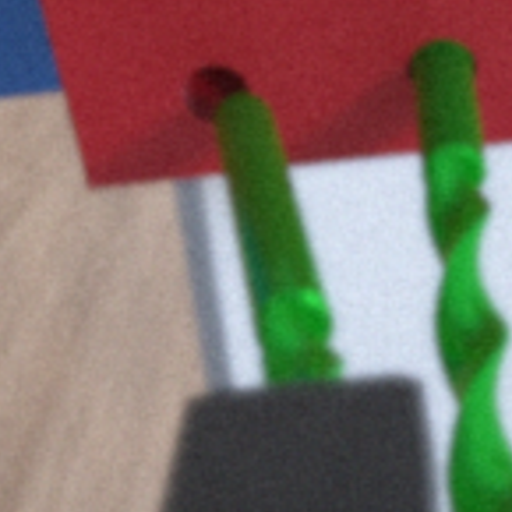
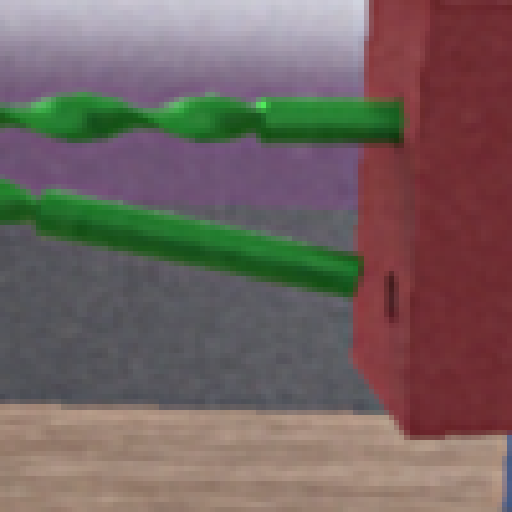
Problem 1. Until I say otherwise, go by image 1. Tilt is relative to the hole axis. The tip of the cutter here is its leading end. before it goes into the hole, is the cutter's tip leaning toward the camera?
no

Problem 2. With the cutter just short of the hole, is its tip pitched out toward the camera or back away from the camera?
Back away from the camera

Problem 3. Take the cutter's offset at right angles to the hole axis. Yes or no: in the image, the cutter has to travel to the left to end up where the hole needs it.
Yes

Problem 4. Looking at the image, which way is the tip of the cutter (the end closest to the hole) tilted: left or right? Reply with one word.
left

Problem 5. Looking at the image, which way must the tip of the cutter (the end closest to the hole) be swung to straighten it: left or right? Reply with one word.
right

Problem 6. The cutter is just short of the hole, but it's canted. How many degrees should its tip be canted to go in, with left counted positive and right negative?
-7.6°
